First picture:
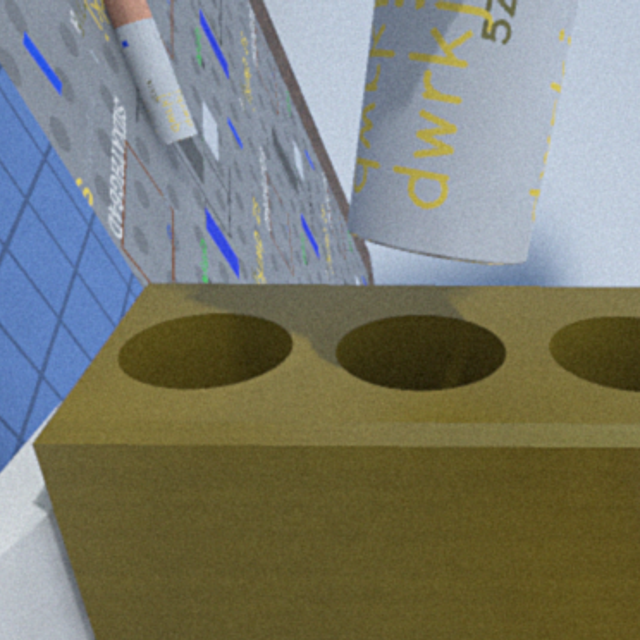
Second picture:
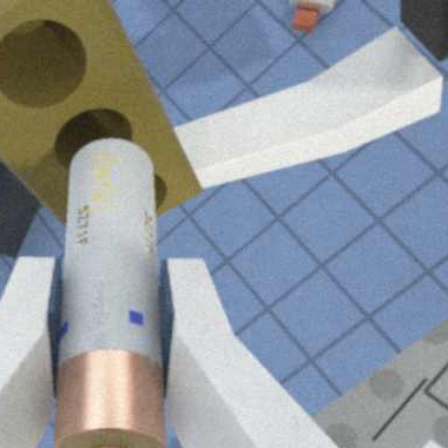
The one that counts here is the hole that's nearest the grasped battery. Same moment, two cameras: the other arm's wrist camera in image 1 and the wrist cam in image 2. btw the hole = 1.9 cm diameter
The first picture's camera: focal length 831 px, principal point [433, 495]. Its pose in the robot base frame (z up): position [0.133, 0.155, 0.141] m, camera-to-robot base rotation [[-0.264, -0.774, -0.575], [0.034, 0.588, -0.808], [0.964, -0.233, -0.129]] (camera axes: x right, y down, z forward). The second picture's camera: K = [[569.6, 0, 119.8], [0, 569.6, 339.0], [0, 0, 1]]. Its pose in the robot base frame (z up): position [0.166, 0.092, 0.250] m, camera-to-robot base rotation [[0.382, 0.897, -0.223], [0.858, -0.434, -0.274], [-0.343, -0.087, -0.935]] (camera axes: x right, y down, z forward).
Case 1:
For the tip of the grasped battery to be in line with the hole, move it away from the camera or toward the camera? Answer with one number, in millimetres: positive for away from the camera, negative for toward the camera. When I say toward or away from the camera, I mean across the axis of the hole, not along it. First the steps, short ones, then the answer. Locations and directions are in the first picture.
The first picture: tip at [436, 247], hole at [421, 349]
The second picture: tip at [111, 171], hole at [94, 143]
Let g be the gap along the axis, d the offset away from the first picture's camera, and s the offset to the right in the first picture
s ≈ 1.6 mm
In the first picture it looks 10.2 mm out along the axis: 0.9 g + 0.44 d = 10.2
In the second picture it looks 1.5 mm across the axis (right is positive): -0.98 d - 0.2 s = 1.5
Solving: g = 12.2 mm, d = -1.9 mm
Final answer: 1.9
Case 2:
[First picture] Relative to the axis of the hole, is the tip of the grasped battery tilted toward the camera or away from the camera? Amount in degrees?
toward, 13 degrees
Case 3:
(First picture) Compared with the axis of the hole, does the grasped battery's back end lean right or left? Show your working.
Tip at [436, 247]
10 mm back along its center line: [453, 141]
If it were straight, that would be at [437, 143]
The difference has a component of 16.3 px right
At about 10.49 px/mm, that's 16.3 / 10.49 = 1.6 mm
Its back end leans asin(1.6 / 10) = 9° that way, so its tip points left
Final answer: right
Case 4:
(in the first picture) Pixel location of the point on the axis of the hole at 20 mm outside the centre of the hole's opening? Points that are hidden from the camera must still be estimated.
[421, 162]
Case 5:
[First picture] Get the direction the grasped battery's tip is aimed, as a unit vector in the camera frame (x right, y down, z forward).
[-0.16, 0.91, 0.38]
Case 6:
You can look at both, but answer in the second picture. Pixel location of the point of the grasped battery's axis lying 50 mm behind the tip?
[110, 370]
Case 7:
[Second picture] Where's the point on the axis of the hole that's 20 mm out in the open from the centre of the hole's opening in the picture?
[117, 205]
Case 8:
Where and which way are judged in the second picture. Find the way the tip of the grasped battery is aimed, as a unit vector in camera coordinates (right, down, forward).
[0.00, -0.85, 0.53]
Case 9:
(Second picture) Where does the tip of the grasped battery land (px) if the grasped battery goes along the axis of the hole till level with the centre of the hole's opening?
[97, 134]
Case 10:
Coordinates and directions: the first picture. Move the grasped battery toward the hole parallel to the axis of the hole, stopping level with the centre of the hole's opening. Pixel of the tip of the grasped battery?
[435, 357]
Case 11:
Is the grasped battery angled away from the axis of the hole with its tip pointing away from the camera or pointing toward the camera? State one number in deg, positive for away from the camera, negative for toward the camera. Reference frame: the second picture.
7
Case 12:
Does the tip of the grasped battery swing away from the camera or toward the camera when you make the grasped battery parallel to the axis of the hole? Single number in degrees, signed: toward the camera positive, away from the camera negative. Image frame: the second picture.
7
